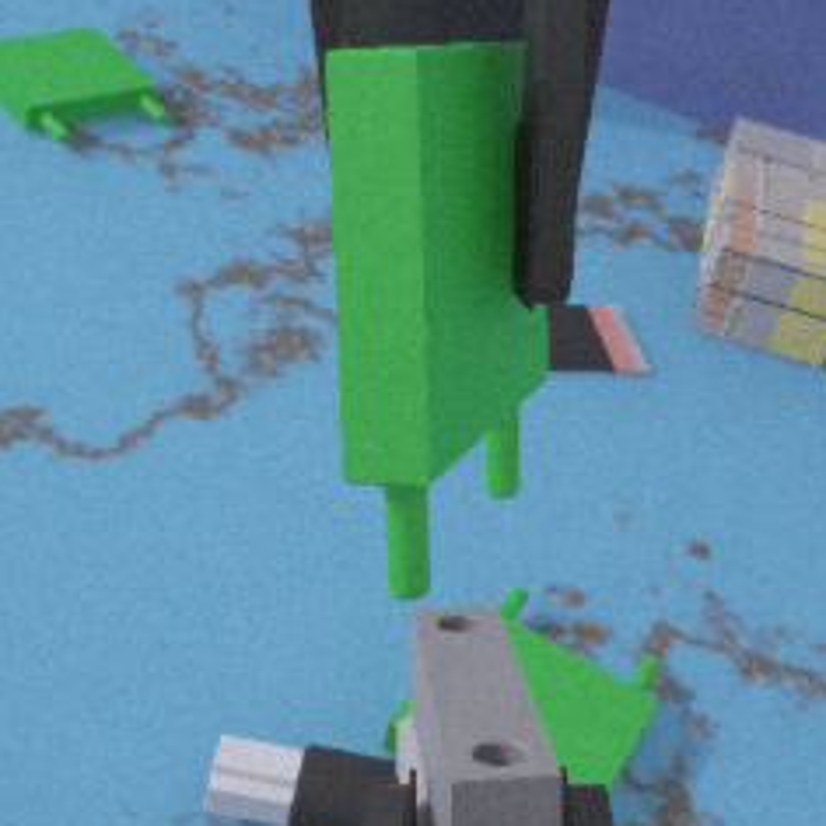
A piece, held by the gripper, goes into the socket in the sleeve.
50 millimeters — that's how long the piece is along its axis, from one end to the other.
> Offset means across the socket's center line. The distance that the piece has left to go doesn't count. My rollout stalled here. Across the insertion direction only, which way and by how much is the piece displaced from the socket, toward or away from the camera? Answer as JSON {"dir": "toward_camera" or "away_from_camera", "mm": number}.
{"dir": "away_from_camera", "mm": 5}
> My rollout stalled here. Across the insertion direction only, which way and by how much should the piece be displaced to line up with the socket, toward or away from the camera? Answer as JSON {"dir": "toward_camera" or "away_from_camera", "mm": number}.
{"dir": "toward_camera", "mm": 5}
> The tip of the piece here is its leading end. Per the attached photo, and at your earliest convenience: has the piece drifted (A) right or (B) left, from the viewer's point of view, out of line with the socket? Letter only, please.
B
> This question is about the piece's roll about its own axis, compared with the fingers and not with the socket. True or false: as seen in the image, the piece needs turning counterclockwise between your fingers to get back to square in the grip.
True
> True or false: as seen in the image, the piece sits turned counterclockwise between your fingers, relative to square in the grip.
False
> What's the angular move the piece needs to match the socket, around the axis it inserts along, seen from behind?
24.5 degrees counterclockwise
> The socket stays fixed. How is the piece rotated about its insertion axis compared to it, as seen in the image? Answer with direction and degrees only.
clockwise 24.5 degrees
